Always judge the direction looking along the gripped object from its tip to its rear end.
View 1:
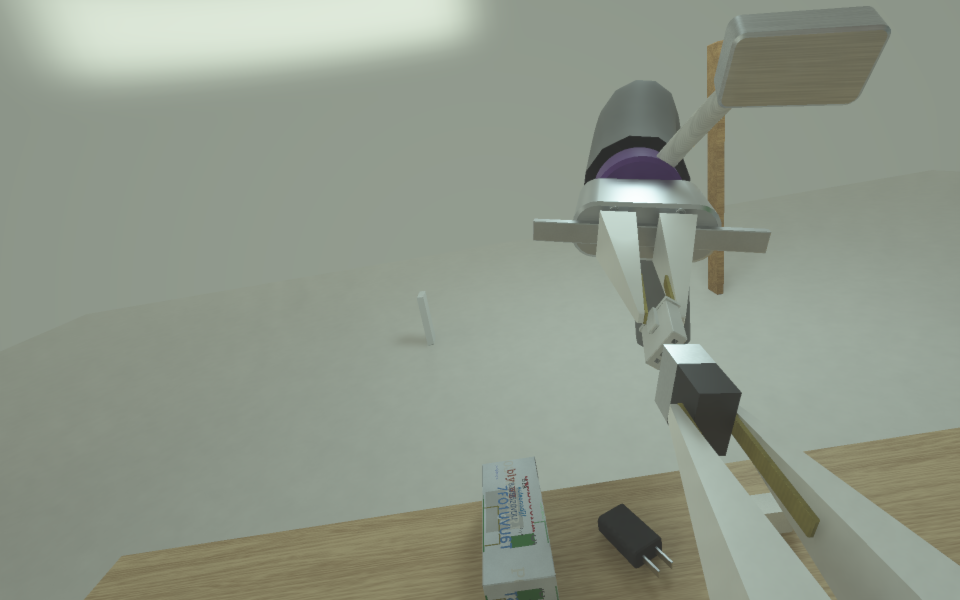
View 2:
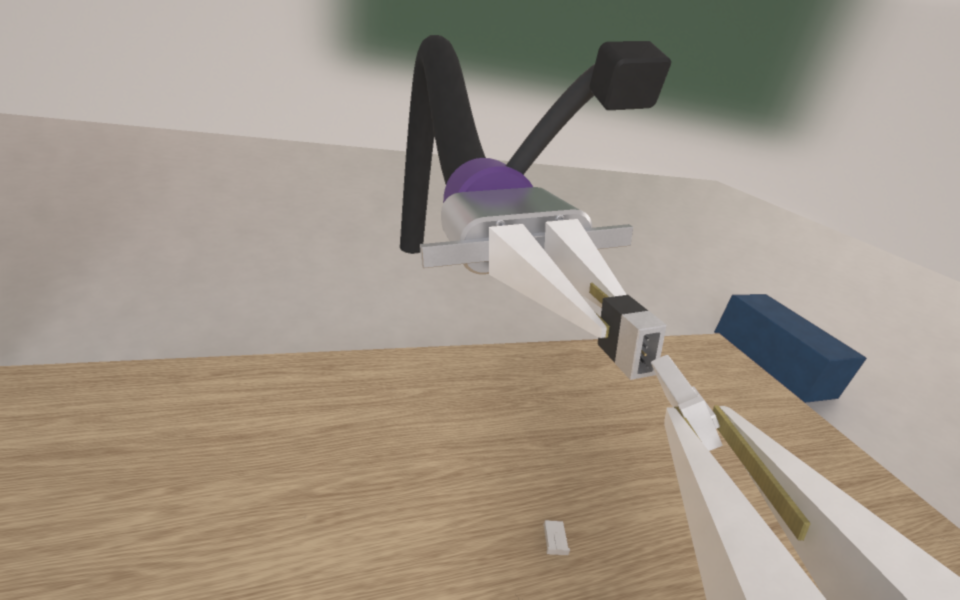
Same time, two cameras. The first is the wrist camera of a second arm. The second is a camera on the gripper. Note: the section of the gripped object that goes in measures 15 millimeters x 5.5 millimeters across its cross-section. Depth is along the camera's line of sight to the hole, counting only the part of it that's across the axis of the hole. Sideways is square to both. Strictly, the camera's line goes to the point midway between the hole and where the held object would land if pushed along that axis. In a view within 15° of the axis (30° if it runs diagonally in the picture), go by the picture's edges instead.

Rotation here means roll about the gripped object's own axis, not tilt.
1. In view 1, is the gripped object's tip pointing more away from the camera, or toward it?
Toward
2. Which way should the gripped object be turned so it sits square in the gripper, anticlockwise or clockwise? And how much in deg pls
Anticlockwise, 27 deg
